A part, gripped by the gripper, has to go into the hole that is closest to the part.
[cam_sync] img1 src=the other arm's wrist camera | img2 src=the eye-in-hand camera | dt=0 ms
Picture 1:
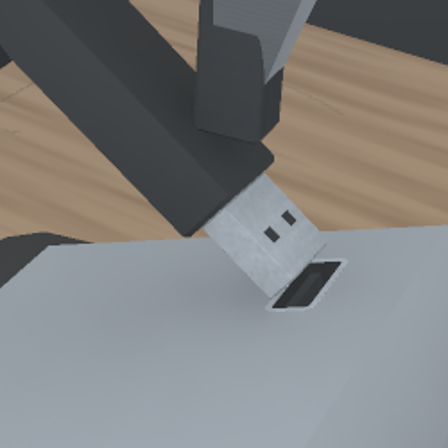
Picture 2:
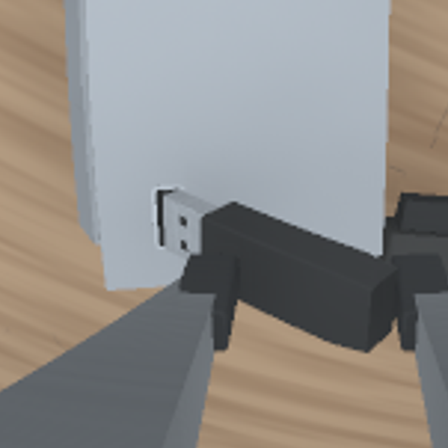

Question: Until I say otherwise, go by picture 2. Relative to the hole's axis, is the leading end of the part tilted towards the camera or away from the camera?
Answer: towards
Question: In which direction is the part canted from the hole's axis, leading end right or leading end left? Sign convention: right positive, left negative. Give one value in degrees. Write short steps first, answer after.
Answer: Leading end at (171, 219)
30 mm back along its center line: (296, 276)
If it were straight, that would be at (200, 299)
The difference has a component of 101.2 px right
At about 6.22 px/mm, that's 101.2 / 6.22 = 16.3 mm
Its back end leans asin(16.3 / 30) = 33° that way, so its leading end points left
Answer: -33
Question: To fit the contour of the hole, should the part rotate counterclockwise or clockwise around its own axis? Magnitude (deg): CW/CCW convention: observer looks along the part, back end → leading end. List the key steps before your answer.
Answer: Across its leading end, its midline runs from (170, 191) to (172, 245)
Matched to the hole, that would run from (170, 191) to (172, 245)
So it's rolled about 0°
Answer: 0°
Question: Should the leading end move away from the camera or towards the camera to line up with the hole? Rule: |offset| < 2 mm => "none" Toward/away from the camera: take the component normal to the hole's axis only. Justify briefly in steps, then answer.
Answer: Picture 2: leading end at (171, 219), hole at (170, 217)
Picture 1: leading end at (301, 270), hole at (307, 284)
Let g be the gap along the axis, d the offset away from picture 2's camera, and s the offset to the right in picture 2
s ≈ 0.2 mm
In picture 2 it looks 0.3 mm out along the axis: 0.45 g + 0.89 d = 0.3
In picture 1 it looks 1.9 mm out along the axis: 0.91 g + 0.39 d + 0.09 s = 1.9
Solving: g = 2.5 mm, d = -0.9 mm
Answer: none
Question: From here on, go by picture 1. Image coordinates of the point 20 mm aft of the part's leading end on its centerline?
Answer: (186, 150)
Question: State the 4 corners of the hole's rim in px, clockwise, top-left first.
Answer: (306, 262), (343, 261), (308, 307), (270, 308)
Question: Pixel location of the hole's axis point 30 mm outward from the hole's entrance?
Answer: (250, 56)
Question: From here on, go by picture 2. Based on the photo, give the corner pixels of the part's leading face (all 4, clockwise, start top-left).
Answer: (161, 195), (179, 188), (180, 241), (164, 249)
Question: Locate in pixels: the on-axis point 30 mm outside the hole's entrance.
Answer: (198, 296)
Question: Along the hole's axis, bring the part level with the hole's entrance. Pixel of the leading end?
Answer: (169, 213)
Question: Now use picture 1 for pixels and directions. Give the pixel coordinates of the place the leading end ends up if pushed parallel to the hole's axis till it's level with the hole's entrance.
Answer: (305, 287)
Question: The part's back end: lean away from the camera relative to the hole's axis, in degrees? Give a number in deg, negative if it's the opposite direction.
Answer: 20
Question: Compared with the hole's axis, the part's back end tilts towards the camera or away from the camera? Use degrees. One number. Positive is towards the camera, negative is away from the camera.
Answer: -20
